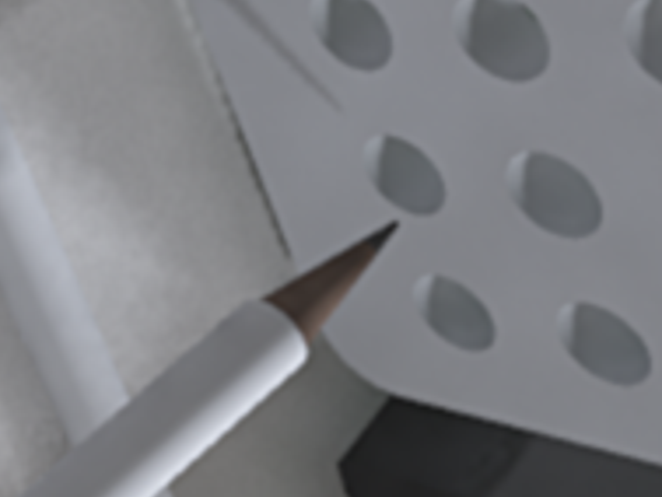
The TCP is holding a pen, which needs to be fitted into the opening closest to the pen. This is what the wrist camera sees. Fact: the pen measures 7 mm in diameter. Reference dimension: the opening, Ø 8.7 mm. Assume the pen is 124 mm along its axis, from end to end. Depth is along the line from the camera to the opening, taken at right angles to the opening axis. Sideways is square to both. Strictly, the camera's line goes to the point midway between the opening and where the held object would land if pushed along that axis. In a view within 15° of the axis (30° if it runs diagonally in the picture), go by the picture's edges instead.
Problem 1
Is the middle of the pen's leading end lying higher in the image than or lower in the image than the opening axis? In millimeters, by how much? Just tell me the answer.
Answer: 2.8 mm lower
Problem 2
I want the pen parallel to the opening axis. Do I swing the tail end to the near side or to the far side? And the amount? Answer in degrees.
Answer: 1 deg to the near side
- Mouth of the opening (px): [403, 175]
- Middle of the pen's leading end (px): [396, 223]
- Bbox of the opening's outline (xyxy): [363, 135, 445, 215]
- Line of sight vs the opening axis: 53 deg
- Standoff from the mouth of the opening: 4.1 mm
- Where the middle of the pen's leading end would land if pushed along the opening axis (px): [425, 199]
